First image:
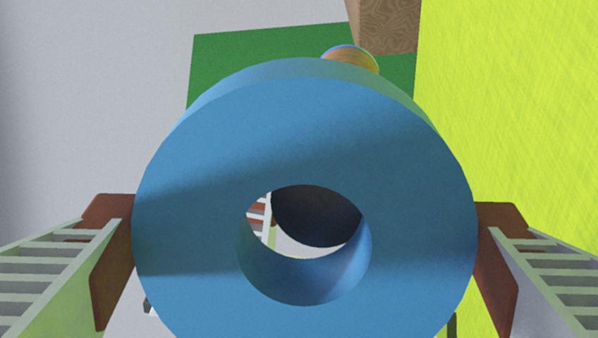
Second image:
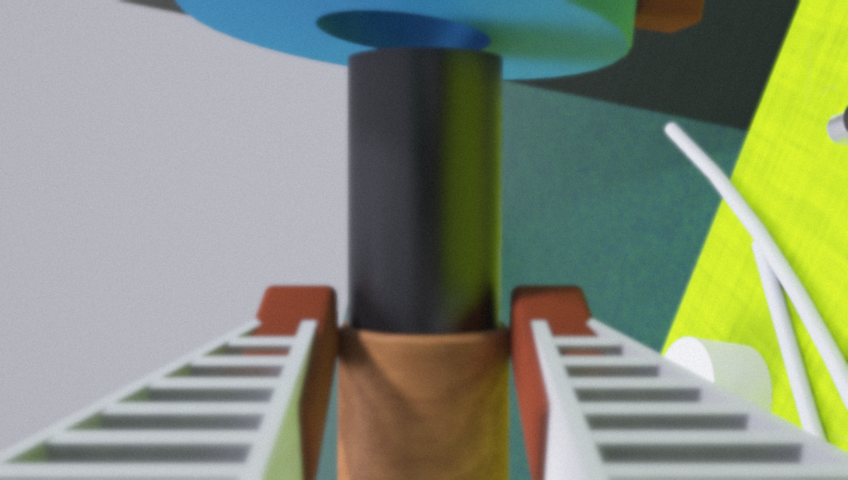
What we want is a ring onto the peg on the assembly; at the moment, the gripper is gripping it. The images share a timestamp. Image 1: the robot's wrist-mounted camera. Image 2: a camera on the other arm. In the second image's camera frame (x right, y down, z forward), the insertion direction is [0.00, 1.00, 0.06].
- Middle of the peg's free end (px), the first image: (320, 203)
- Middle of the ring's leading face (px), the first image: (304, 206)
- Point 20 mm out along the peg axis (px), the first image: (308, 259)
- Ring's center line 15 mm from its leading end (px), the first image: (303, 244)
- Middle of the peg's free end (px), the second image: (425, 59)
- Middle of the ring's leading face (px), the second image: (403, 34)
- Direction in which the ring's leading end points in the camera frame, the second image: [-0.10, 0.99, 0.00]
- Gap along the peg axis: 3.0 mm
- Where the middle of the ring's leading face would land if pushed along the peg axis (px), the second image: (403, 59)
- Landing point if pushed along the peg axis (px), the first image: (306, 199)
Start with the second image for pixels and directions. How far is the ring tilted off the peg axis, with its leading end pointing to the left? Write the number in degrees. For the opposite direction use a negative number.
6
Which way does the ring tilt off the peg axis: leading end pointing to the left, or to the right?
Left
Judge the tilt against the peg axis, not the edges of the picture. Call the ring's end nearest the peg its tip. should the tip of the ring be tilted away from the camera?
yes
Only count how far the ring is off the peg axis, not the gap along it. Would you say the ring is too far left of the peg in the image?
Yes
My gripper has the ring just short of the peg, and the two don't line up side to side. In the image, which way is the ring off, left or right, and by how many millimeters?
Left, 2.6 mm
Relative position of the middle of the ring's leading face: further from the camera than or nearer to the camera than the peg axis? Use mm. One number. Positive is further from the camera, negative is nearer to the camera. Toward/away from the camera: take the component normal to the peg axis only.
0.4
